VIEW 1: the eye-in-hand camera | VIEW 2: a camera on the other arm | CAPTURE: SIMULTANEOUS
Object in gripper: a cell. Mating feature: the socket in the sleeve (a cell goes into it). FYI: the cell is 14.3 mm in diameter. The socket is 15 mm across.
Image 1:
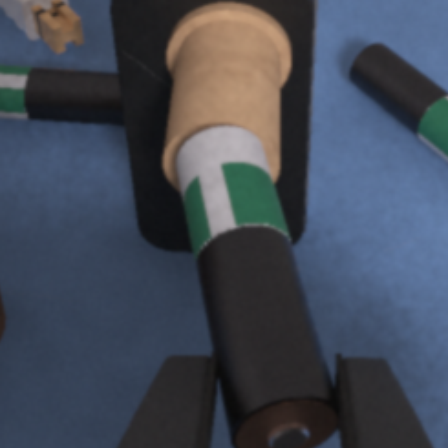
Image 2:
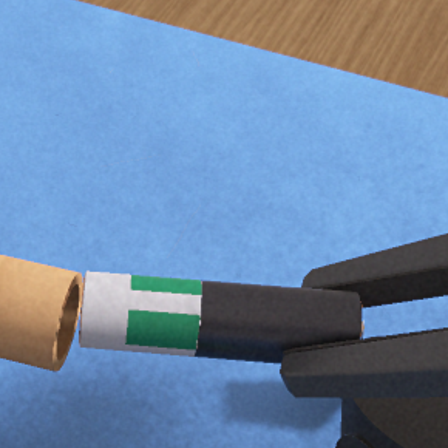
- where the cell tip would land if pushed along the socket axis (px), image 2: (68, 306)
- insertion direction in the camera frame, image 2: [-0.94, -0.24, 0.23]
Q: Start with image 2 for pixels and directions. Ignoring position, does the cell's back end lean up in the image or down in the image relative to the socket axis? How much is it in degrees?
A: up, 9 degrees
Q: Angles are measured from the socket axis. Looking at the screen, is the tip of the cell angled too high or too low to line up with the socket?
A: Too low
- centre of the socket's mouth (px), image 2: (68, 322)
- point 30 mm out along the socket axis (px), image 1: (211, 311)
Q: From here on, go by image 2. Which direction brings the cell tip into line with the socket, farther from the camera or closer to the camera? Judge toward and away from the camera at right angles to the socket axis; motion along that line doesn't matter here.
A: farther
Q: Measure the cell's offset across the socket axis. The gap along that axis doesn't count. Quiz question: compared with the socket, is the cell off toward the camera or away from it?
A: Toward it
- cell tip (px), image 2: (81, 309)
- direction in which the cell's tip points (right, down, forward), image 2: [-0.99, -0.08, 0.09]
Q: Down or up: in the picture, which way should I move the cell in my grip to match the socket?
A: down
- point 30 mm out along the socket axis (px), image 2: (224, 359)
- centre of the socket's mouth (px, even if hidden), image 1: (221, 165)
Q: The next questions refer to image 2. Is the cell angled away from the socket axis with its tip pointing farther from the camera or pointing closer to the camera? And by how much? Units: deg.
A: closer, 9 degrees
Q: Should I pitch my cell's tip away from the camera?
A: Yes.
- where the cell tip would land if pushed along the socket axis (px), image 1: (220, 147)
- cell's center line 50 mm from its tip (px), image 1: (287, 431)
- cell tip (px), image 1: (219, 157)
